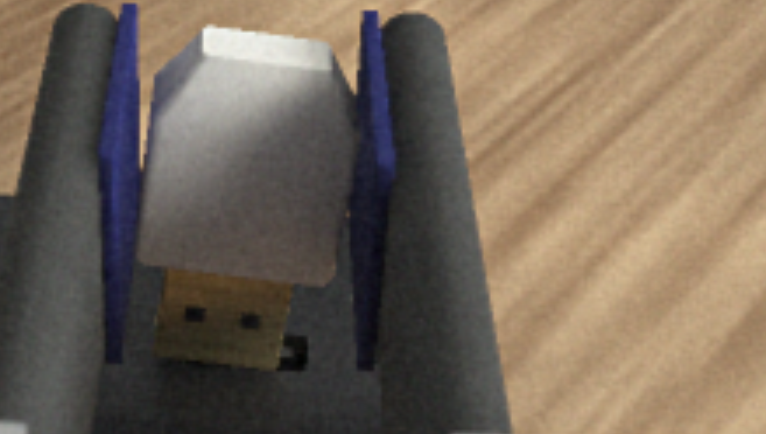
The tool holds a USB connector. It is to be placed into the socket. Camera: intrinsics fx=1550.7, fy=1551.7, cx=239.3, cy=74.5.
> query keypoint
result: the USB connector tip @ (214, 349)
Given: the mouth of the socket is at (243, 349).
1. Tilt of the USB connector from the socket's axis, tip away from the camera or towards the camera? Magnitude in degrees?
Towards, 4.9°
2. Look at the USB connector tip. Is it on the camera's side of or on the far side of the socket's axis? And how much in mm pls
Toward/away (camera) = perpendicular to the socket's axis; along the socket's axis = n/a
Camera's side, 1.2 mm
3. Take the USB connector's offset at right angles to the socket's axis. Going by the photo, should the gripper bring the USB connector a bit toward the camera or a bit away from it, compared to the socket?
A bit away from the camera, 1.2 mm.
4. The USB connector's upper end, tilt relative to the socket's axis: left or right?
Right
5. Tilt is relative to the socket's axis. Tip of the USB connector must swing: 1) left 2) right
2
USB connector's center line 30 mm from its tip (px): (261, 81)
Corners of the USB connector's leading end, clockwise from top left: (154, 327), (276, 342), (276, 372), (151, 357)
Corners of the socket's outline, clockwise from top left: (182, 327), (308, 336), (306, 372), (176, 363)
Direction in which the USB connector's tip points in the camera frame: [-0.14, 0.87, 0.48]
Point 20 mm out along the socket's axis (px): (247, 187)
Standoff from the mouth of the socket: 1.0 mm
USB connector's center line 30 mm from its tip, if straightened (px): (218, 93)
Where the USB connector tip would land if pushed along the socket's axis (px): (214, 357)
